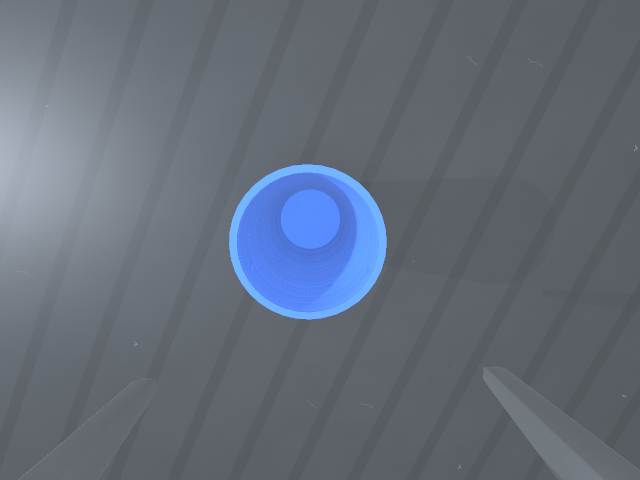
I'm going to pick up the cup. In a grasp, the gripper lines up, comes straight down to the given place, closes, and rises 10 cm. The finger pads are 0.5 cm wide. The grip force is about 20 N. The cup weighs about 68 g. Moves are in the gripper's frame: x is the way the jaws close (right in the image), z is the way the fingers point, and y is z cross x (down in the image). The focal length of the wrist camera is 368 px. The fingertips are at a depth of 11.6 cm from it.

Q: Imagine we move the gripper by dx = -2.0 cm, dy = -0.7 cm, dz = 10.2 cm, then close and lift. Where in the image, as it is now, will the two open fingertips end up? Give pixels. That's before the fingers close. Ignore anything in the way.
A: [195, 277] and [371, 271]

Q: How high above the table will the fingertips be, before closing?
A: 6.3 cm

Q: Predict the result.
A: A finger catches its edge, and pushes it aside.

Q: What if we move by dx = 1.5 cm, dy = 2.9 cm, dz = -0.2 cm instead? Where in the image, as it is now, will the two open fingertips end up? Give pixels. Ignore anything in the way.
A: [208, 467] and [526, 456]

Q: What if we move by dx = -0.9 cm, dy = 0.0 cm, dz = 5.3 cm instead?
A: [185, 320] and [411, 313]

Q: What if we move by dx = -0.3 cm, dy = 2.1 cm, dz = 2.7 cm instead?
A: [182, 394] and [441, 385]

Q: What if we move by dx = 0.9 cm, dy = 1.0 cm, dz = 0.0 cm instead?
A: [186, 411] and [508, 400]

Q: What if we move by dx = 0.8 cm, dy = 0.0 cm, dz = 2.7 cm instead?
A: [206, 344] and [471, 335]

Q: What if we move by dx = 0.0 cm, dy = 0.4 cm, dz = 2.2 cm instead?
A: [182, 360] and [456, 351]

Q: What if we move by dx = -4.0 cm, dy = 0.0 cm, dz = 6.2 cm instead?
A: [127, 315] and [342, 308]
